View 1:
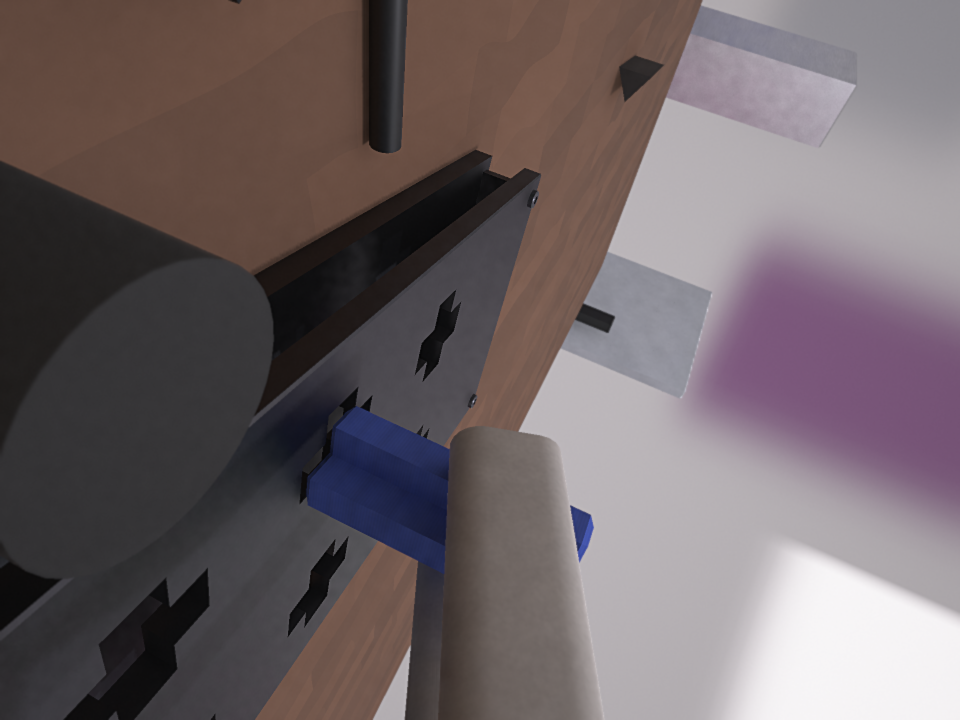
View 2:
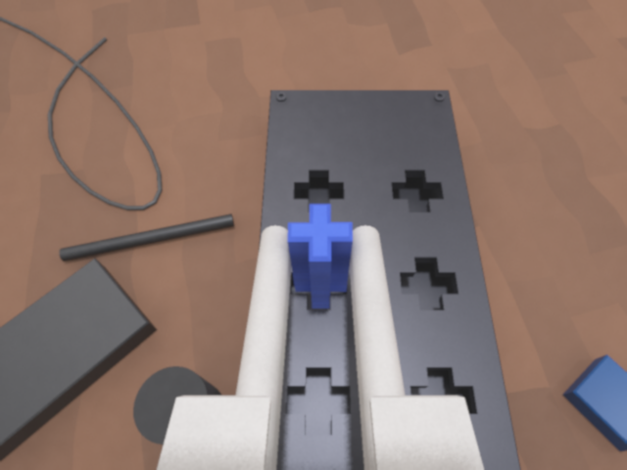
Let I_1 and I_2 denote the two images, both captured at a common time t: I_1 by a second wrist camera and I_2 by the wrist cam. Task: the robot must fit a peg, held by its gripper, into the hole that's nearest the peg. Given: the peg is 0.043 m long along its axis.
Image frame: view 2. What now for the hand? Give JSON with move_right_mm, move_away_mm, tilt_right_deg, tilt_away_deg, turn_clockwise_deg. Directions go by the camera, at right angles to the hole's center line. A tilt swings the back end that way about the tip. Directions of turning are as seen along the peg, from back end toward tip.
{"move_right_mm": -0.8, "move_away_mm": 1.0, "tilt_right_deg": 0, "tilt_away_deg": 0, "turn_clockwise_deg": 0}
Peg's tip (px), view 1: x=335, y=453
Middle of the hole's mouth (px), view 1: x=338, y=446
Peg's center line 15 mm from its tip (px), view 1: x=413, y=491
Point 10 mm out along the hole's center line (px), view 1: x=389, y=471
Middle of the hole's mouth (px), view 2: x=318, y=282
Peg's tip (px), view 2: x=320, y=285
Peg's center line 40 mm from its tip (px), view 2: x=320, y=235
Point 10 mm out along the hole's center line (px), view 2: x=318, y=272
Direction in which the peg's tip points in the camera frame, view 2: [0.01, 0.47, 0.88]
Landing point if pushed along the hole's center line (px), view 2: x=320, y=285
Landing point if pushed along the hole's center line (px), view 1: x=334, y=453
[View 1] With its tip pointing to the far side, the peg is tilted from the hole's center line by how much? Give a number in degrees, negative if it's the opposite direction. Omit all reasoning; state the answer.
0
